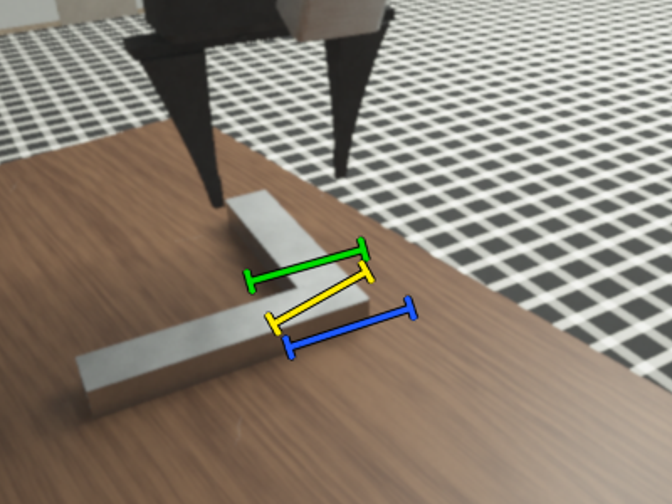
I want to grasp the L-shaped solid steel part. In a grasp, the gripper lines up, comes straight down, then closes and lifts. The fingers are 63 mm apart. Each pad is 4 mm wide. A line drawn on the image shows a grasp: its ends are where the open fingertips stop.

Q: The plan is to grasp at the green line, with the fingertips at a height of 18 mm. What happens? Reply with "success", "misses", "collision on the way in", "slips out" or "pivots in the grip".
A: misses
